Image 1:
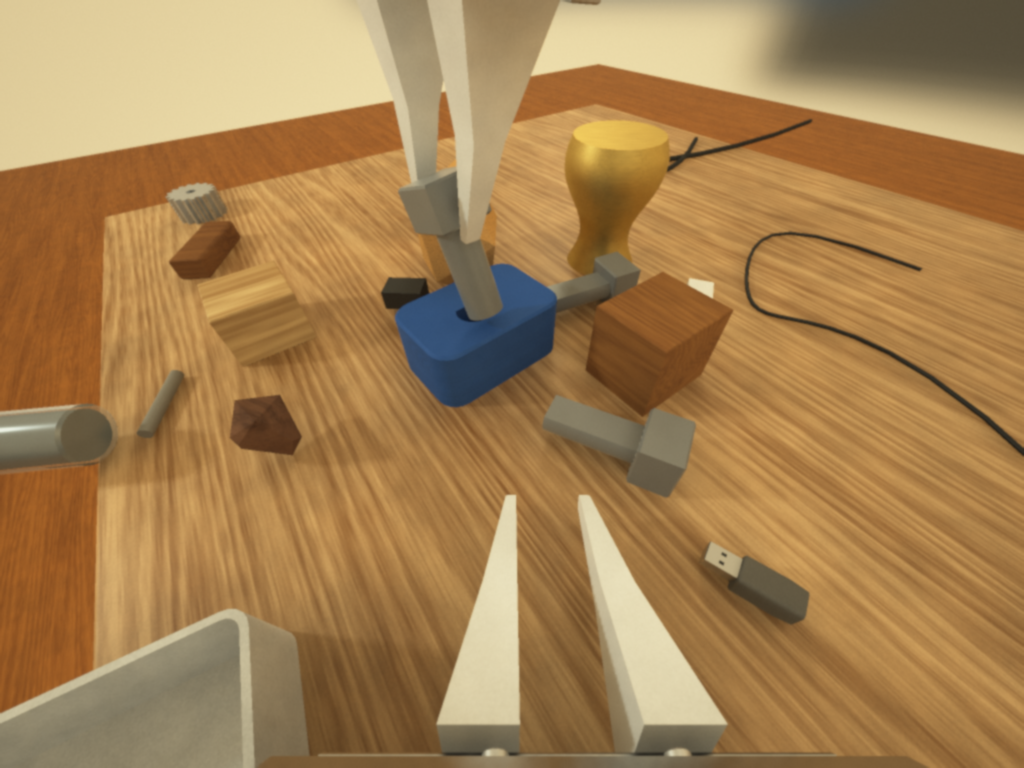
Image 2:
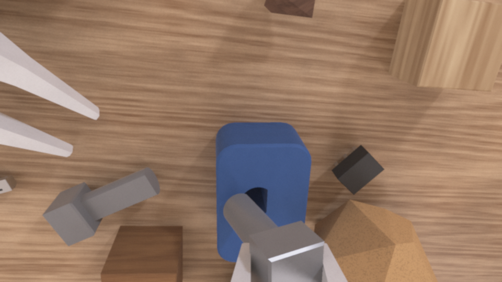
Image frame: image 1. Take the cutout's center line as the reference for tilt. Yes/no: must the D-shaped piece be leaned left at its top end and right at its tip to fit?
no
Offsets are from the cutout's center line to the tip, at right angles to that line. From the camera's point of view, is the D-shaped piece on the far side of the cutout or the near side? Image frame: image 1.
The near side
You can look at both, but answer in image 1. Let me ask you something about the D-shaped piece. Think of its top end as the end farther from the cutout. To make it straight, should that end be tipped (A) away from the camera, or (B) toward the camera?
B
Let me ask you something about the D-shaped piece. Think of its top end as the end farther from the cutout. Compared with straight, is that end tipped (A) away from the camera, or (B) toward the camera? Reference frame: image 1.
A
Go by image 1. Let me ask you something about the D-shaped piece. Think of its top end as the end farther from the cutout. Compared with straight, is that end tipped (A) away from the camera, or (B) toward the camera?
A
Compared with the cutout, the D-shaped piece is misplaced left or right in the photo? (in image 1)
Right
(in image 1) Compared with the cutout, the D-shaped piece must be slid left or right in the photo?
Left
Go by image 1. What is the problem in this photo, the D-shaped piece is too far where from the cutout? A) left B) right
B
